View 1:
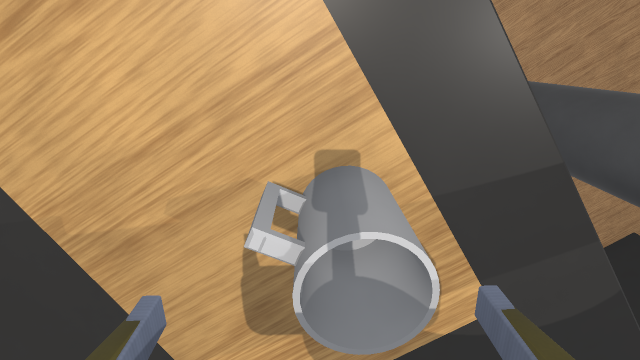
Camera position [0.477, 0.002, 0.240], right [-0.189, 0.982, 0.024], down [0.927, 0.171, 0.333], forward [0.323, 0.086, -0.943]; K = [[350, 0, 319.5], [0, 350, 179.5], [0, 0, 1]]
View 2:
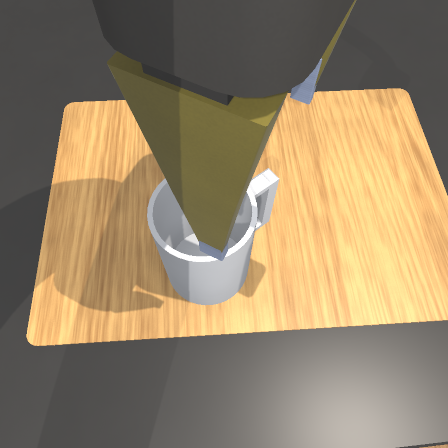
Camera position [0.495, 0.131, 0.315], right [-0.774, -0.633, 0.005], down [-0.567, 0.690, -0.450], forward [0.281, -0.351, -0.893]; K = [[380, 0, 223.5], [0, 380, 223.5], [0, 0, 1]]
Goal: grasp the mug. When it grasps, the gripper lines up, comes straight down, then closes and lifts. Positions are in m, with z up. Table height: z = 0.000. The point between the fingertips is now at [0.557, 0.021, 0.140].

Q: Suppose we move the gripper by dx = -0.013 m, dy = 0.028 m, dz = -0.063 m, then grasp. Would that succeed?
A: No

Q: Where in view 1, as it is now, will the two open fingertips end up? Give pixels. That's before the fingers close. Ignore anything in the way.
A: [269, 212] and [480, 207]

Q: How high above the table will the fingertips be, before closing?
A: 0.077 m

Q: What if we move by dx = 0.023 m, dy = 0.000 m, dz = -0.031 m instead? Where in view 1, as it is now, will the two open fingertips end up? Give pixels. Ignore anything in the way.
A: [189, 304] and [428, 297]

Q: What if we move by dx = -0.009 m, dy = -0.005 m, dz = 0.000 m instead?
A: [150, 287] and [470, 277]
